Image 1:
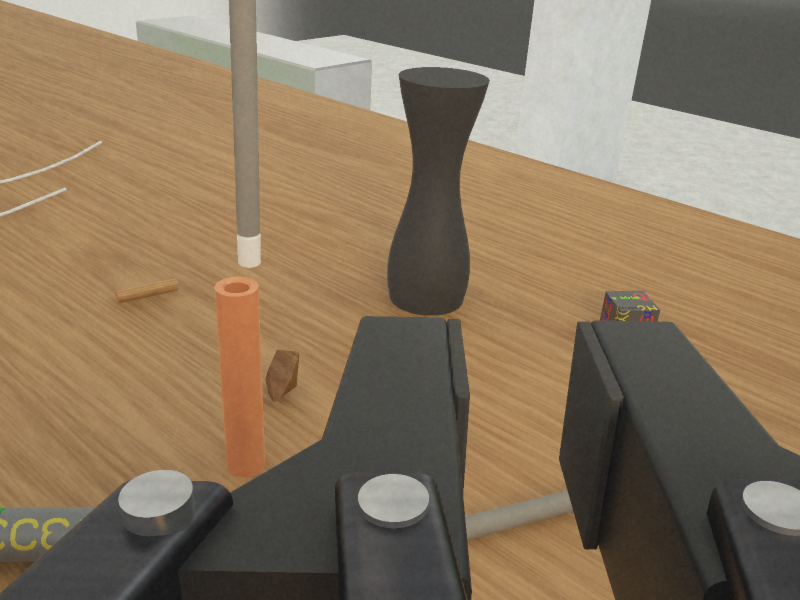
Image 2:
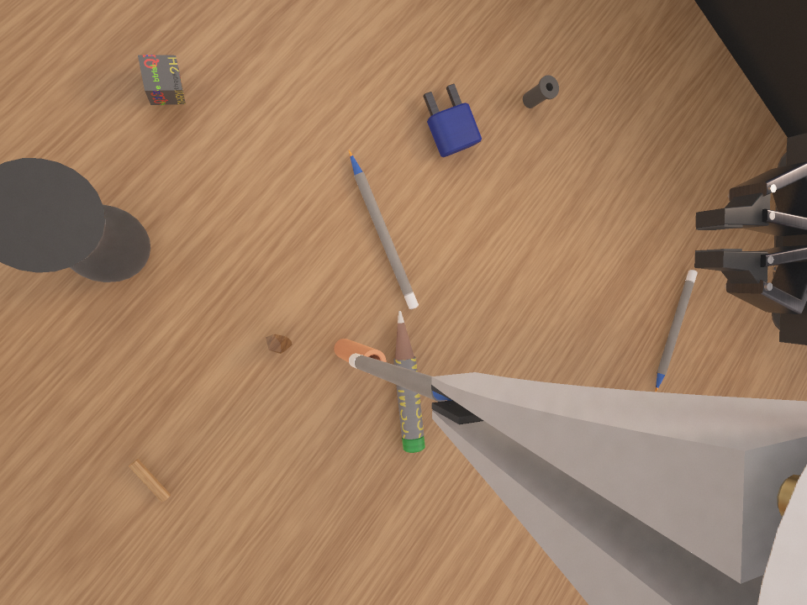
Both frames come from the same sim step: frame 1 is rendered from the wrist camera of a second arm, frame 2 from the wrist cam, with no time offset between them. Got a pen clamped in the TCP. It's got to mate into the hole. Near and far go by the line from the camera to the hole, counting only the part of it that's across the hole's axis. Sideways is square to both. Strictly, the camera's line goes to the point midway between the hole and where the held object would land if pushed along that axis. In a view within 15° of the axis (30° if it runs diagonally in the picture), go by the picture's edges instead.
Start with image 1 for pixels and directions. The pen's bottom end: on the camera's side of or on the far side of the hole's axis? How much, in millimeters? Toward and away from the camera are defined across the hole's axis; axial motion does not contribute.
11.8 mm to the far side
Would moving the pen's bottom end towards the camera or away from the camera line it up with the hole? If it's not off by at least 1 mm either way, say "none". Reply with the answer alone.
towards
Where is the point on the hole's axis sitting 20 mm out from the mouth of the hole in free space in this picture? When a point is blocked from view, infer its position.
[233, 234]
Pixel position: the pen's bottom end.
[249, 264]
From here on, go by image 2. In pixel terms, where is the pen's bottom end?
[354, 360]
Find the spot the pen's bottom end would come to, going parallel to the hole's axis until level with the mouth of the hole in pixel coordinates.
[353, 359]
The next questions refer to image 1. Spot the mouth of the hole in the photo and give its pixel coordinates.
[236, 286]
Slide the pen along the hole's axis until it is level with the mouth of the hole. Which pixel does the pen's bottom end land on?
[249, 271]
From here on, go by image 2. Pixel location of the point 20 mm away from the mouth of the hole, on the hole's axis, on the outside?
[384, 366]
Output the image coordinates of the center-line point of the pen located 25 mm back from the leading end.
[368, 364]
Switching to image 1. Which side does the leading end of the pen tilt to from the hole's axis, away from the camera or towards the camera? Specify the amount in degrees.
2 degrees away
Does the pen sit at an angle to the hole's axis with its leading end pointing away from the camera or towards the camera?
away
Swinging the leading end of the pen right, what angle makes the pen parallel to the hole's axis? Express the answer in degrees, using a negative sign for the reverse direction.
1
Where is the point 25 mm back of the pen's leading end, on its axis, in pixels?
[247, 201]
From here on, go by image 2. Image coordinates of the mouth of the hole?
[374, 362]
